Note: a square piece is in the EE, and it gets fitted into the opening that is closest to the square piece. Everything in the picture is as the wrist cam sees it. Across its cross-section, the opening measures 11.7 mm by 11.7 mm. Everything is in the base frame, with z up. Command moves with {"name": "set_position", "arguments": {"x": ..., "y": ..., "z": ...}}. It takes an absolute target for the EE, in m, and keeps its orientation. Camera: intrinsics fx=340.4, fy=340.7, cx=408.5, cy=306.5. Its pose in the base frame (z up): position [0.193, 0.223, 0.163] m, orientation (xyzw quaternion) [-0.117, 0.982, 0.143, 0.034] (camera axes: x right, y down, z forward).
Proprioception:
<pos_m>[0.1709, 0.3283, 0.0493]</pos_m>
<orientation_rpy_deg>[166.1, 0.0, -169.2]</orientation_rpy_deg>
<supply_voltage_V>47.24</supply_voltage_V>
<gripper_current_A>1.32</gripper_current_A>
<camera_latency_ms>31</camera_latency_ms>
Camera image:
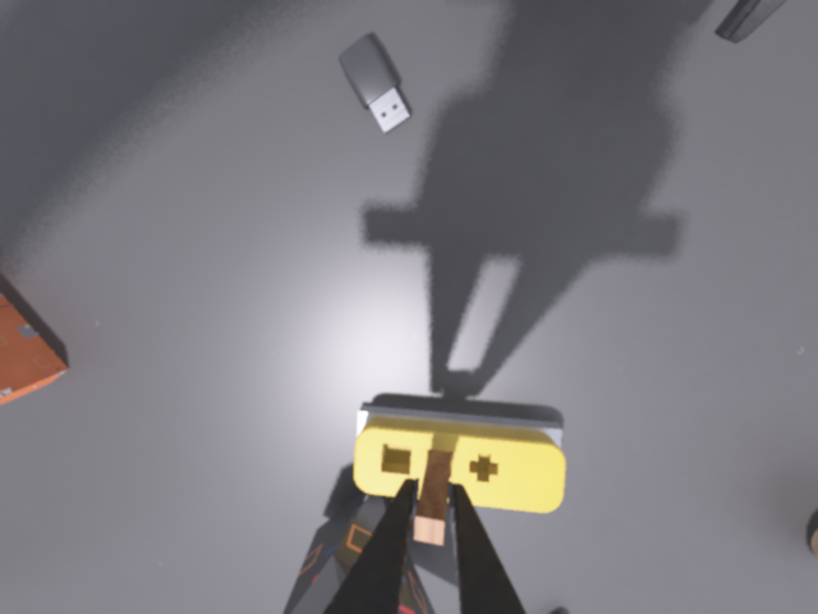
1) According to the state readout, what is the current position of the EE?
[0.1709, 0.3283, 0.0493]

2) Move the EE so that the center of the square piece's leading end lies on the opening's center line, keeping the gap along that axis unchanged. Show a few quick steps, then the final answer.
Now at [0.1709, 0.3283, 0.0493]
Move by [-0.0005, 0.0029, 0.0007]
x: 0.1709 - 0.0005 = 0.1704
y: 0.3283 + 0.0029 = 0.3312
z: 0.0493 + 0.0007 = 0.0500
Answer: {"name": "set_position", "arguments": {"x": 0.1704, "y": 0.3312, "z": 0.0500}}

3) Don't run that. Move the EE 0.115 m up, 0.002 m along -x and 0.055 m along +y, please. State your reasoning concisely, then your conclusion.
Now at [0.1709, 0.3283, 0.0493]
Move by [-0.0020, 0.0550, 0.1150]
x: 0.1709 - 0.0020 = 0.1689
y: 0.3283 + 0.0550 = 0.3833
z: 0.0493 + 0.1150 = 0.1643
Answer: {"name": "set_position", "arguments": {"x": 0.1689, "y": 0.3833, "z": 0.1643}}

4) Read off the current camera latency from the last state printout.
31 ms
